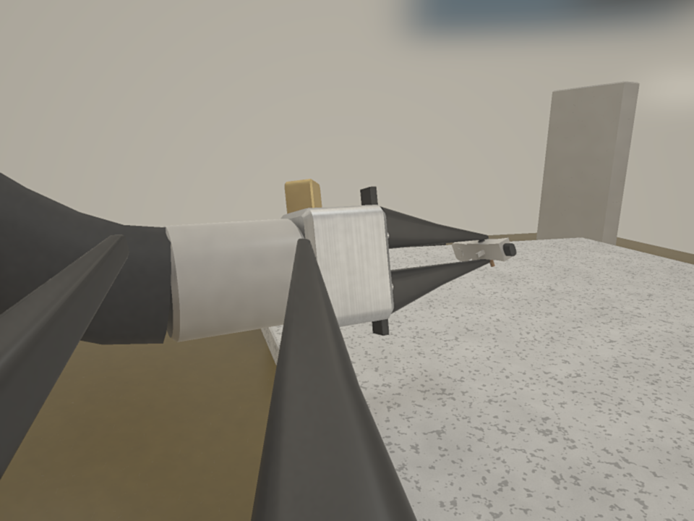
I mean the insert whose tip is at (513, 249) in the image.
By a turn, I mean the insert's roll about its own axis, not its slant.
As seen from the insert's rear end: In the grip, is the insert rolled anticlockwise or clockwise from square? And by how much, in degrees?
19.3° clockwise
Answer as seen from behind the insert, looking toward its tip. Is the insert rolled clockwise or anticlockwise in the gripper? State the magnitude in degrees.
19.3° clockwise
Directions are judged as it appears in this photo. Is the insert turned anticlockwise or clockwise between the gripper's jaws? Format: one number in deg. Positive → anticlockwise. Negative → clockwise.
19.3
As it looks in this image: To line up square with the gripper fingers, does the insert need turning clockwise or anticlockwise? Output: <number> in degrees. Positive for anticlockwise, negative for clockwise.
-19.3
